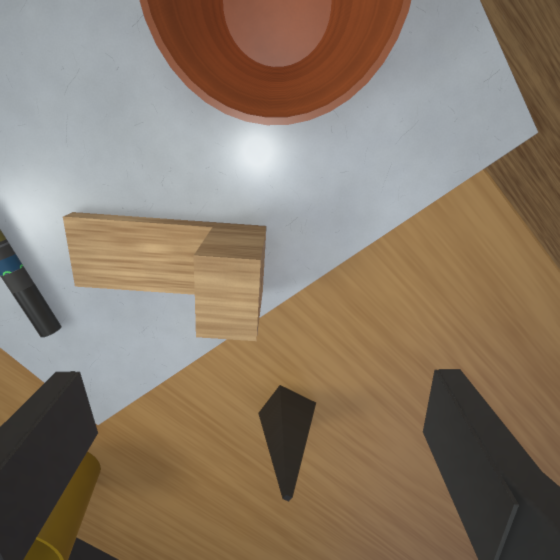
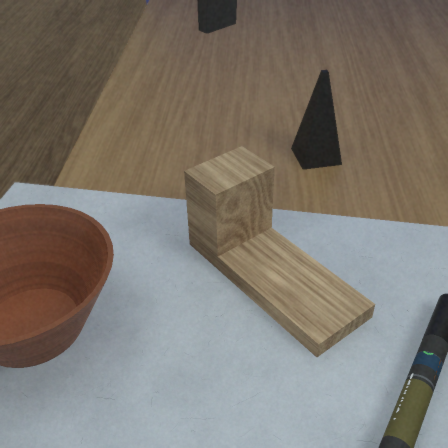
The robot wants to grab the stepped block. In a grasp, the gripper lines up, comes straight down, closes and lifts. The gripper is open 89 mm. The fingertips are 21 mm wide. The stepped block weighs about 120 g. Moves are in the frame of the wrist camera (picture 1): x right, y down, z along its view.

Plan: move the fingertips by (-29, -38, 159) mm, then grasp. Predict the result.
It's held firmly, and lifts cleanly.
